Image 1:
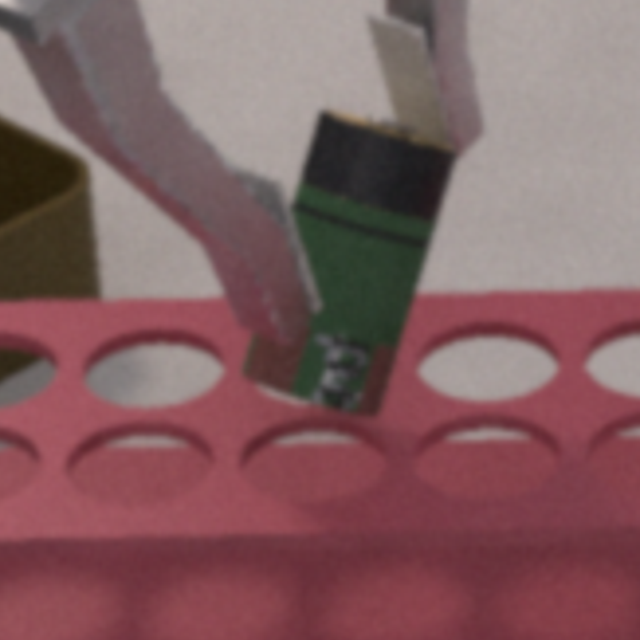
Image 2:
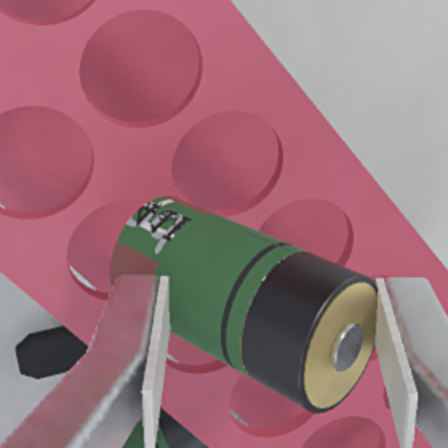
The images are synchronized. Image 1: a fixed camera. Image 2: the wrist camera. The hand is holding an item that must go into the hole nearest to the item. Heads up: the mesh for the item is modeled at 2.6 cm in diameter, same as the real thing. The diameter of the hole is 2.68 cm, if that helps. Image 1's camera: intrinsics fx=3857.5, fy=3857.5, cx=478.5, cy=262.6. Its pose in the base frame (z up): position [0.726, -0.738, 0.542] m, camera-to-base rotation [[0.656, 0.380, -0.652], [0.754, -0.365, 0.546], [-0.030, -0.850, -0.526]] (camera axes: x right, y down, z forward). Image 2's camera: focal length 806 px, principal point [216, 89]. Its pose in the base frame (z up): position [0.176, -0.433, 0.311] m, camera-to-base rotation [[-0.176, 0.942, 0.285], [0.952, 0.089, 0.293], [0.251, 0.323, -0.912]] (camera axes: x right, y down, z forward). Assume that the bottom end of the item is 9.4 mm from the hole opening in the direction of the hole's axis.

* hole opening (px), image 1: [312, 459]
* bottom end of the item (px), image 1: [309, 394]
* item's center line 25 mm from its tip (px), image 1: [349, 262]
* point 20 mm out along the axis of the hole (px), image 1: [307, 366]
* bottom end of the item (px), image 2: [154, 252]
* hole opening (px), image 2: [125, 251]
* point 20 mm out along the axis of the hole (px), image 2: [139, 300]
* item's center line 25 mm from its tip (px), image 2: [239, 294]
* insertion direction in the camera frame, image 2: [-0.25, -0.32, 0.91]
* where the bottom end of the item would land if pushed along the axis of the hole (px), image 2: [146, 231]
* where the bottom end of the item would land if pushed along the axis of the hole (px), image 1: [312, 437]
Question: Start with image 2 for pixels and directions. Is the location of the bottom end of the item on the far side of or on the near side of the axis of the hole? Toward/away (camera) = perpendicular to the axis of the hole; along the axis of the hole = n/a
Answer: near side
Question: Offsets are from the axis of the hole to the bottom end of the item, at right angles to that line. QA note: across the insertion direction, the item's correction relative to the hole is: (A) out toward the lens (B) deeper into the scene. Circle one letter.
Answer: B
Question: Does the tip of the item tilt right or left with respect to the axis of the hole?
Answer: left
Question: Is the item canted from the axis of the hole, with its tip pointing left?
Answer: yes
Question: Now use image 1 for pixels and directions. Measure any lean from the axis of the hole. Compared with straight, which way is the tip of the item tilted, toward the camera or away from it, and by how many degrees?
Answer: Toward the camera, 26°
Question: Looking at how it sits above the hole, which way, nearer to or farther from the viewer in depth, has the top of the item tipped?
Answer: Away from the viewer
